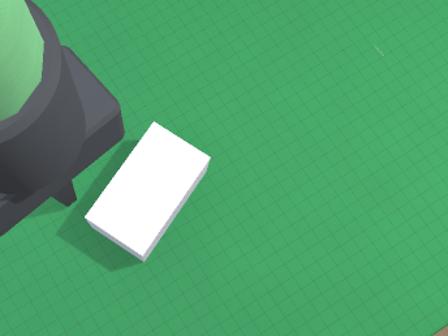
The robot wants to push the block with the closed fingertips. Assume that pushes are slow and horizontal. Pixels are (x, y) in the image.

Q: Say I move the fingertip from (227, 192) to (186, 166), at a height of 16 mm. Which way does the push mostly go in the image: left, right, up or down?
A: left

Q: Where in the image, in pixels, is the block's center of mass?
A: (148, 193)

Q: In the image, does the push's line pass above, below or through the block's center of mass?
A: Above it

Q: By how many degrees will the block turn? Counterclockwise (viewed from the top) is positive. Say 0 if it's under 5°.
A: 17
